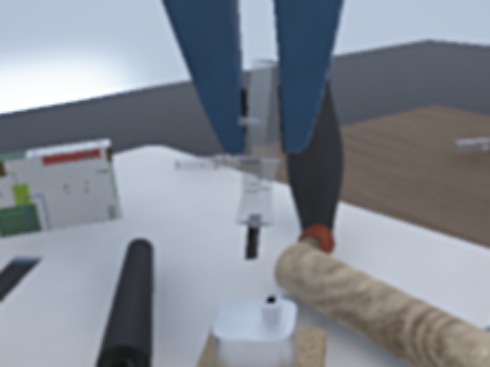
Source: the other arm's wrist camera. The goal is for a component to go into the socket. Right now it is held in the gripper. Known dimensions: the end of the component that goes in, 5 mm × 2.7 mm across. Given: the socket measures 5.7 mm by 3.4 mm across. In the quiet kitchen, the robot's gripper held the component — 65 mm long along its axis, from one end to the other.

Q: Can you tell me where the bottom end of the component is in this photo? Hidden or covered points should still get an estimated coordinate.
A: (251, 258)
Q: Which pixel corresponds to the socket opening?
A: (271, 299)
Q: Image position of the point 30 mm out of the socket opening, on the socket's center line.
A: (265, 224)
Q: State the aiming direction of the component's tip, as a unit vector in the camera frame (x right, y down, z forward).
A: [-0.09, 0.98, 0.17]
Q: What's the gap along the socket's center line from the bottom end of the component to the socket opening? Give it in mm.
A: 22.1 mm
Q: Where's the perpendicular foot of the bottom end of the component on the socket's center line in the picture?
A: (267, 245)
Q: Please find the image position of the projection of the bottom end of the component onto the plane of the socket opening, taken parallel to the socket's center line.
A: (255, 315)
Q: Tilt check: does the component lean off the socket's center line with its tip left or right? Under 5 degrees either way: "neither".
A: Left
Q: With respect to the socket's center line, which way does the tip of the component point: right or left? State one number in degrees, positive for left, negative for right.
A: 9
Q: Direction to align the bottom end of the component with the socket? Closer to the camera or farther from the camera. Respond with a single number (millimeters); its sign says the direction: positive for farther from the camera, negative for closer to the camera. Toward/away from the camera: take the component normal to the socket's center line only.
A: 10.2
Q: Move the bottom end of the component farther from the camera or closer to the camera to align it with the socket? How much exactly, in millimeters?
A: 10.2 mm farther
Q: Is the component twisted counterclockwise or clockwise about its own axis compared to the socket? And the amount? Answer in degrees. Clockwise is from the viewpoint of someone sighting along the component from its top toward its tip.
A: Unclear from this view: probably between 31 degrees clockwise and 38 degrees counterclockwise. A closer look or another angle would help.
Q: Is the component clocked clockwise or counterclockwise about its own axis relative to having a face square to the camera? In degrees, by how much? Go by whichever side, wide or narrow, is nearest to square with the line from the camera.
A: Hard to tell from this view: probably between 71 degrees clockwise and 2 degrees clockwise. I'd look again from closer, or from another side.
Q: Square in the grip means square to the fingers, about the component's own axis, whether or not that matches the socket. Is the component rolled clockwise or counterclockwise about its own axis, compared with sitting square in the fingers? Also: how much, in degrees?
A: Can't tell exactly from this view: probably between 68 degrees clockwise and 1 degree counterclockwise. I'd look again from closer, or from another side.
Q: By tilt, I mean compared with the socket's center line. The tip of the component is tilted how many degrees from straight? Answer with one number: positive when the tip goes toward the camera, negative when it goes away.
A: +13°
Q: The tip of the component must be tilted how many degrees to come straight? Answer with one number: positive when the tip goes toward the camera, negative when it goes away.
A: -13°
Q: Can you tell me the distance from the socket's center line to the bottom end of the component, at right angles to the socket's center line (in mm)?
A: 11.8
